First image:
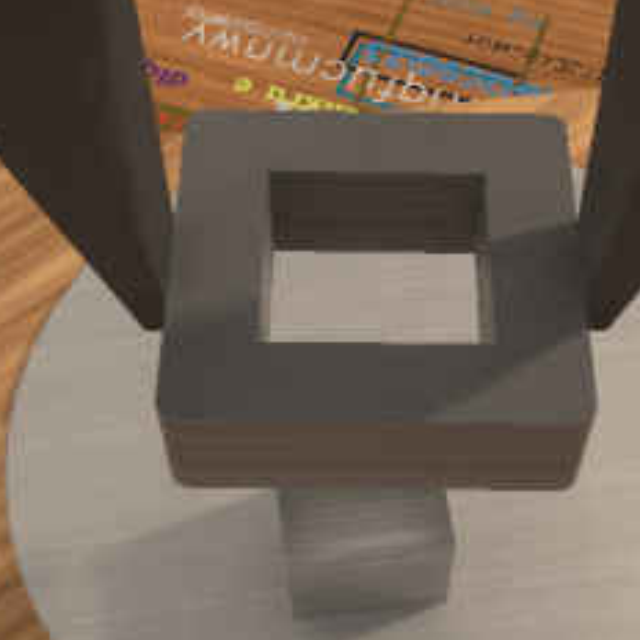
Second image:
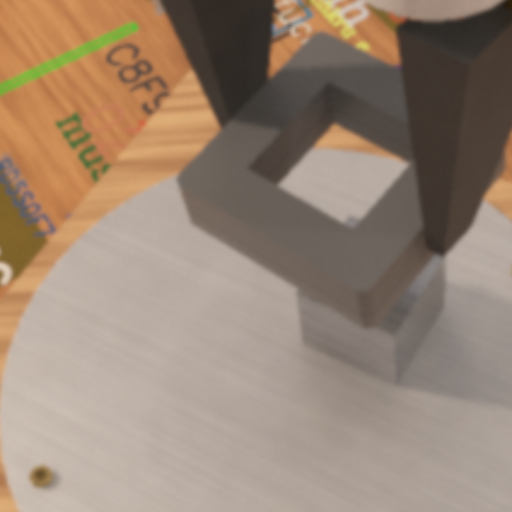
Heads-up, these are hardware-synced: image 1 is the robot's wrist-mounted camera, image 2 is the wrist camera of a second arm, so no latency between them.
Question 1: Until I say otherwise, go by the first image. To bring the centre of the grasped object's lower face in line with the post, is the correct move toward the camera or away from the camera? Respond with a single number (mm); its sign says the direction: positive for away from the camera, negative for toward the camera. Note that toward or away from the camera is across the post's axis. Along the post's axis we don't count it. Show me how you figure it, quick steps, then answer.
The first image: leading end at (374, 330), post at (359, 480)
The second image: leading end at (346, 193), post at (371, 273)
Let g be the gap along the axis, d the offset away from the first image's camera, and s the offset to the right in the first image
s ≈ 2.0 mm
In the first image it looks 19.3 mm out along the axis: 0.49 g + 0.87 d - 0.01 s = 19.3
In the second image it looks 17.1 mm out along the axis: 0.58 g - 0.63 d + 0.51 s = 17.1
Solving: g = 32.2 mm, d = 4.1 mm
Answer: -4.1
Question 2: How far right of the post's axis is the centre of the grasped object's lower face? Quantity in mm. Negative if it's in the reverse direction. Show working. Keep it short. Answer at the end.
Leading end at (374, 330), post at (359, 480)
Gap along the axis ≈ 32.3 mm
Pushed straight on, it lands at (372, 456)
Its miss has a component of 13.3 px right
Scale that way ≈ 6.55 px/mm
Offset = 13.3 / 6.55 = 2.0 mm
Answer: 2.0
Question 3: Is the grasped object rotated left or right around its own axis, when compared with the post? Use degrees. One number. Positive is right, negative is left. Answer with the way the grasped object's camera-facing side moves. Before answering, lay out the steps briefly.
Across its leading end, its midline runs from (185, 328) to (563, 332)
Matched to the post, that would run from (185, 350) to (559, 311)
So it's rolled about 8° left
Answer: -8
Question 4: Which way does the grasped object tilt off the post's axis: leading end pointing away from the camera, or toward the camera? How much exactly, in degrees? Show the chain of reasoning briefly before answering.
If it were straight, the grasped object would be seen about 36° from end-on
It's seen about 40° from end-on
Its top leans 40 - 36 = 4° away from the camera, so its leading end points toward the camera
Answer: Toward, 4°
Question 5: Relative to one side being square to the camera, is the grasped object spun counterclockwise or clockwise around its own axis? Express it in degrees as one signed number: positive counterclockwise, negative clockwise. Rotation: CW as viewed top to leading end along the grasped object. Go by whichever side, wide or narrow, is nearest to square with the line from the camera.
1
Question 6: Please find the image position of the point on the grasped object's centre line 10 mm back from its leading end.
(376, 277)
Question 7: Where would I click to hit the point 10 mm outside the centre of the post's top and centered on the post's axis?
(359, 446)
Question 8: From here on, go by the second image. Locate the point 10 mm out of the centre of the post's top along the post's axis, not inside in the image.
(369, 247)
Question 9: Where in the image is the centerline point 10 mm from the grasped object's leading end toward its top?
(341, 164)
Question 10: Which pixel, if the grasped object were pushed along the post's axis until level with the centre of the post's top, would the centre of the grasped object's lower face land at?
(353, 281)
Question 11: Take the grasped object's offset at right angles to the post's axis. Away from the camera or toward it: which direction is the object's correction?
Away from the camera.
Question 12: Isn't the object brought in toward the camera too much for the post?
Yes
